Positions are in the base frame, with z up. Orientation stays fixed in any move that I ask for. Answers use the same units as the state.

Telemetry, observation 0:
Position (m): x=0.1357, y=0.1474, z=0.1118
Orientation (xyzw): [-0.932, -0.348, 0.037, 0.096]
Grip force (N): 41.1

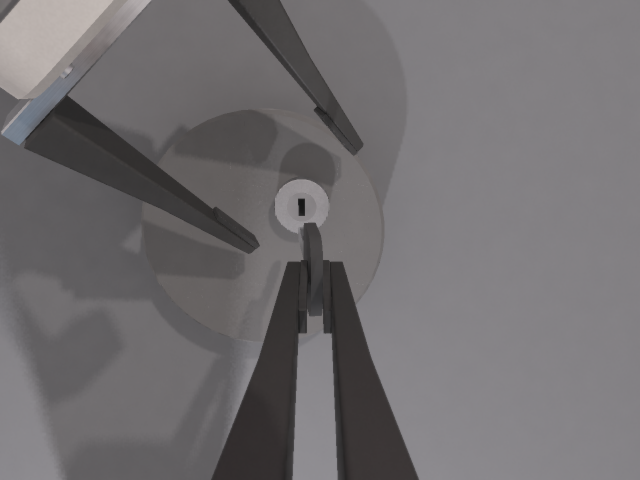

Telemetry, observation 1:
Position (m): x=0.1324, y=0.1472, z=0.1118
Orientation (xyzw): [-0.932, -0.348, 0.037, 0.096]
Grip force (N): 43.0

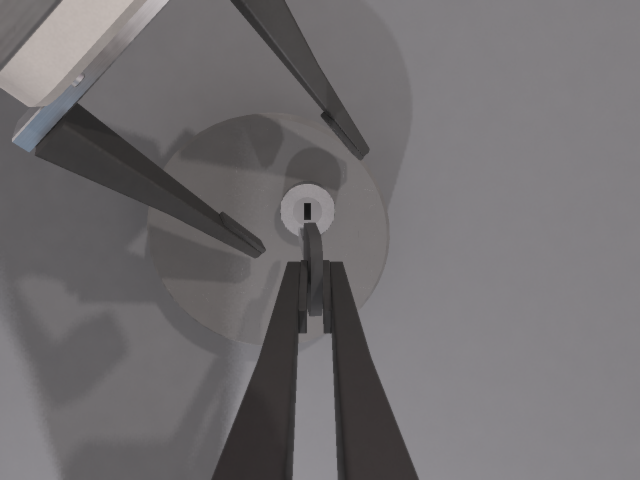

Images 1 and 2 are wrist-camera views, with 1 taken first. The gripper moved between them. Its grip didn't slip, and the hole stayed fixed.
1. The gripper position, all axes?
x=0.1324, y=0.1472, z=0.1118

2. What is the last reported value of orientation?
[-0.932, -0.348, 0.037, 0.096]

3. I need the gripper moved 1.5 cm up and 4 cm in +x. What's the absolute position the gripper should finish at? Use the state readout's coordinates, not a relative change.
x=0.1724, y=0.1472, z=0.1268

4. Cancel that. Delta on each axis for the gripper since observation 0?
x=-0.0033, y=-0.0002, z=0.0000
